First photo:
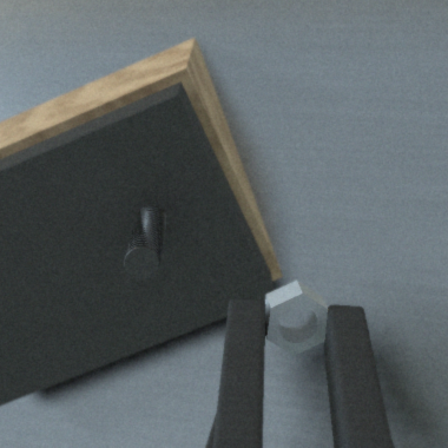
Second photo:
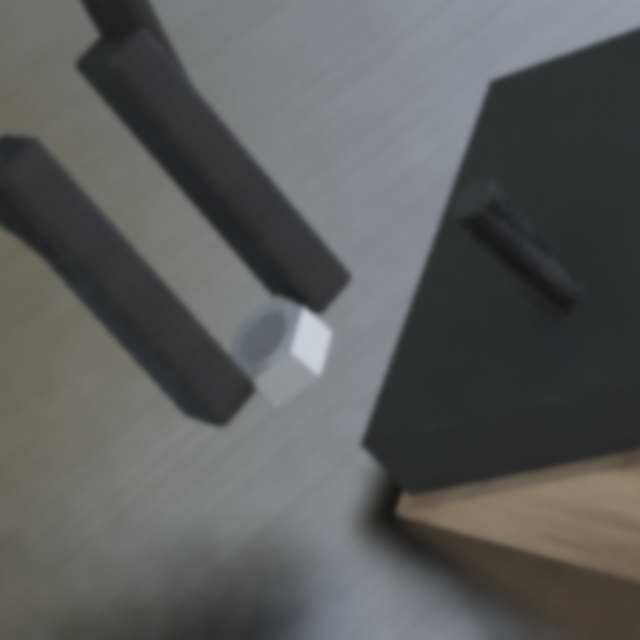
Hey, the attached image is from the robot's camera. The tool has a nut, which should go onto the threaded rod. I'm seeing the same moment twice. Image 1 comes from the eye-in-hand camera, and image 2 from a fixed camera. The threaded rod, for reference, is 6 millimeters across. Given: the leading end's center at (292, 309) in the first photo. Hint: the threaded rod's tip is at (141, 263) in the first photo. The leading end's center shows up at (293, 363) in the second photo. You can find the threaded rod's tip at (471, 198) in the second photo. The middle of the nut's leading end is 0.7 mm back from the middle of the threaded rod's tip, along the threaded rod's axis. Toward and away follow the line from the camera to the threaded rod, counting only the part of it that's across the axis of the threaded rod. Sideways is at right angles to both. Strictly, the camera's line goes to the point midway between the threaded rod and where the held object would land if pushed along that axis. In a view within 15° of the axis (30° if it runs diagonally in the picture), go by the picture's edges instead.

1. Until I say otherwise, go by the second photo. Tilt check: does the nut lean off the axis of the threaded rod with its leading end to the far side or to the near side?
far side

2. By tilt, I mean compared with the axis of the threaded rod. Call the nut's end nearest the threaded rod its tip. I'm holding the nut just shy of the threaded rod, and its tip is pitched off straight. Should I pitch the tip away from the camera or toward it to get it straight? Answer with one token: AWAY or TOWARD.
TOWARD

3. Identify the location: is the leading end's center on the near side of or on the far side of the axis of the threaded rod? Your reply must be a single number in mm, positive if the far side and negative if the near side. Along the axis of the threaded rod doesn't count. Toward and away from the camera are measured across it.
-0.8

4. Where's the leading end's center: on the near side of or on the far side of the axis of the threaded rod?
near side

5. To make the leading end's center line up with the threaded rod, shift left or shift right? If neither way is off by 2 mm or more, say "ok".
right

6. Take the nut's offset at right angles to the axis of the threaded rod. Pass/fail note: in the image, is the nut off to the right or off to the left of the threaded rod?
Off to the left
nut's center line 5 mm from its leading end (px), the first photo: (298, 324)
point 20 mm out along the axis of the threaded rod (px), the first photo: (124, 332)
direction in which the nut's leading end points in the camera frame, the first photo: [-0.14, -0.25, 0.96]
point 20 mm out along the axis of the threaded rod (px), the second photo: (362, 73)
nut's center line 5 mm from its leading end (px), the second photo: (264, 338)
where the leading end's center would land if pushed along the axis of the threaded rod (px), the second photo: (298, 368)
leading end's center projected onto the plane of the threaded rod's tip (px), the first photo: (291, 307)

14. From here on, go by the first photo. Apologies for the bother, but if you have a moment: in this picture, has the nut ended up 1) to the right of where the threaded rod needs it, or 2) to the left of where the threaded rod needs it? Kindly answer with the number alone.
1

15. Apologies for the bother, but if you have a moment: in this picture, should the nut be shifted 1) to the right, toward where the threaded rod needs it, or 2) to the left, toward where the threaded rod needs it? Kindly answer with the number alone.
2
